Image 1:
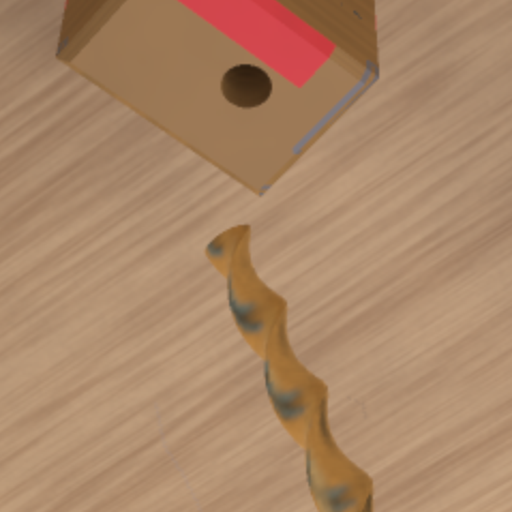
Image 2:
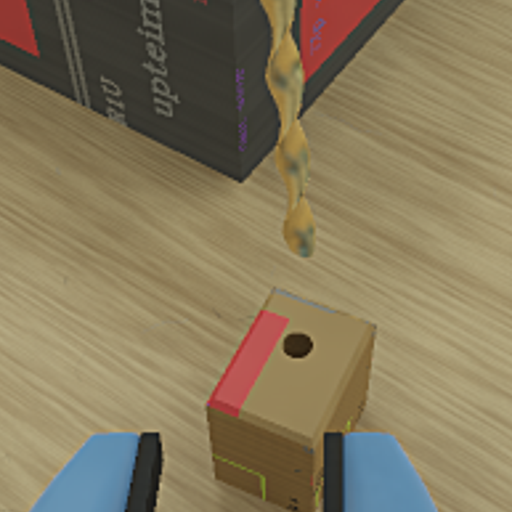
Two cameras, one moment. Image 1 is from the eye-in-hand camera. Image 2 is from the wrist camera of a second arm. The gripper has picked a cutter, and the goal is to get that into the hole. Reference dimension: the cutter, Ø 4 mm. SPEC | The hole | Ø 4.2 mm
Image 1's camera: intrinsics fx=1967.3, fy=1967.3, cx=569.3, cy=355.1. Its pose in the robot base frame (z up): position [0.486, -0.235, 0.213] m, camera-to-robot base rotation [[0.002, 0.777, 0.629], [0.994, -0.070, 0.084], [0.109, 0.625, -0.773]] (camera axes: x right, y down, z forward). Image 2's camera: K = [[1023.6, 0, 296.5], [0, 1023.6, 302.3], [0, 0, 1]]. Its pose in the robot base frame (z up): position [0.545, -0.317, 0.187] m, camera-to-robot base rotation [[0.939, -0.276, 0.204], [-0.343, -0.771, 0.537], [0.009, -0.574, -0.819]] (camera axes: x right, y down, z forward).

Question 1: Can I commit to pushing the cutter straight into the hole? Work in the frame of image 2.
Not yet. Tilt the cutter's back end 5 degrees right and 15 degrees towards the camera, pivoting on its leading end. Move the cutter 0.09 cm away from the camera. Then push it straight in.

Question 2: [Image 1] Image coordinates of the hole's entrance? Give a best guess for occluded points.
[246, 86]

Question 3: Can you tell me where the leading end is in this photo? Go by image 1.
[227, 240]

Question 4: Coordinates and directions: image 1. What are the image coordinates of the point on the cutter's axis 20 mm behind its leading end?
[303, 404]

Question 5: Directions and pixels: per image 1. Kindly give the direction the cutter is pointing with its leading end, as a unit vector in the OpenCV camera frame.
[-0.38, -0.59, 0.71]

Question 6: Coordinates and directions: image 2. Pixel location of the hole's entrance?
[297, 345]

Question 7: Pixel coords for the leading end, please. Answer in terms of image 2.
[300, 250]

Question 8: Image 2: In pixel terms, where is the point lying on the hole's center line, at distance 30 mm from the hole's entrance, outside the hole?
[300, 200]

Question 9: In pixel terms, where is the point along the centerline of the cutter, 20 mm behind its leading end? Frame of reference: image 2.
[286, 98]

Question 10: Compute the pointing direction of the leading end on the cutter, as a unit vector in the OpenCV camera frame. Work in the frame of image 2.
[0.07, 0.77, 0.64]

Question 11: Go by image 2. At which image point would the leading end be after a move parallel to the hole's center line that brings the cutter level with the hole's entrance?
[298, 351]

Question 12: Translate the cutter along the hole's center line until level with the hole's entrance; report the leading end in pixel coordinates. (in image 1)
[234, 84]
